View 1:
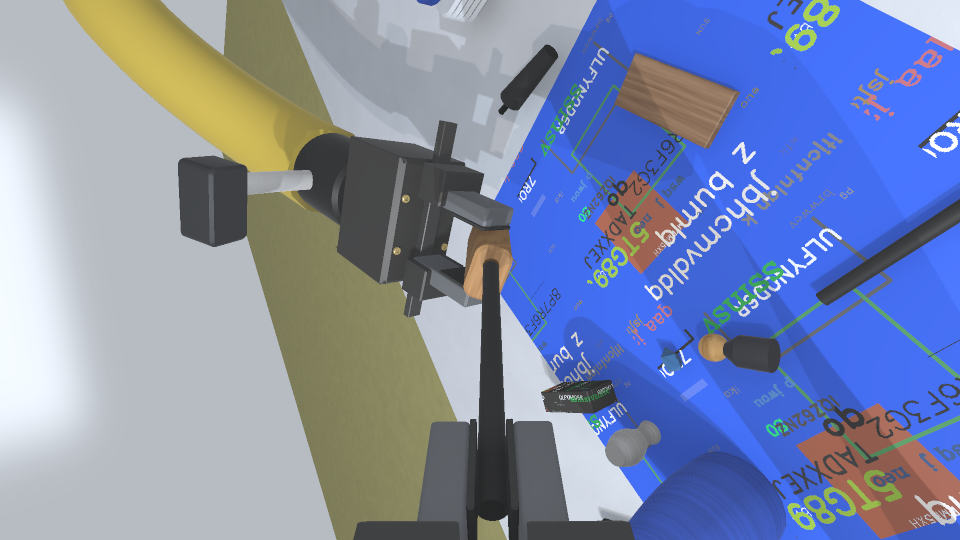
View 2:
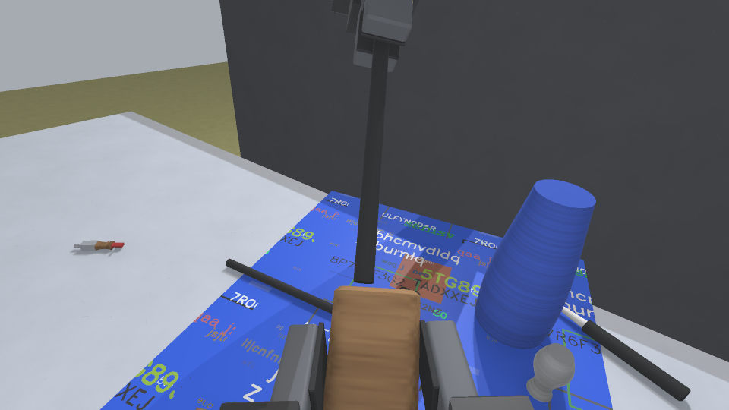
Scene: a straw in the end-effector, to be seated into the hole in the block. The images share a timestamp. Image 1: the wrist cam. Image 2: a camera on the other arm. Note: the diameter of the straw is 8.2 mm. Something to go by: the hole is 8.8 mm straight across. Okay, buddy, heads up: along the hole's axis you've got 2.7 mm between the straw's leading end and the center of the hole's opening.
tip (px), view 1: (490, 268)
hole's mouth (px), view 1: (491, 266)
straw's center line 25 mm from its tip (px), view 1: (491, 291)
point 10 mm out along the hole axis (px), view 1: (491, 274)
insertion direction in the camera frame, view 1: [0.01, -0.44, 0.90]
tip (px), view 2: (363, 282)
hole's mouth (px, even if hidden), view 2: (363, 289)
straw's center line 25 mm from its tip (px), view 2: (368, 222)
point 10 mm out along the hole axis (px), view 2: (365, 264)
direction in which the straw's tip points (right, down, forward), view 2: [-0.07, 0.94, -0.33]
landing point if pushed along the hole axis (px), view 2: (363, 289)
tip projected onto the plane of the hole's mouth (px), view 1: (490, 265)
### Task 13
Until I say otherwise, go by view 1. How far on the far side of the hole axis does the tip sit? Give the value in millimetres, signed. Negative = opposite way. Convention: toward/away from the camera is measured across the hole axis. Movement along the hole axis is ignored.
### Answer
-0.1
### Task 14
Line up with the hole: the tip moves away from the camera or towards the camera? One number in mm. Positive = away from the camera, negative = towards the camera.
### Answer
0.1
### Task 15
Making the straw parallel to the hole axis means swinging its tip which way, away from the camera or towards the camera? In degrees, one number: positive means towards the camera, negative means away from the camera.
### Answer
0.0
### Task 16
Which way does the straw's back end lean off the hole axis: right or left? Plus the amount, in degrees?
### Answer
0.4° left
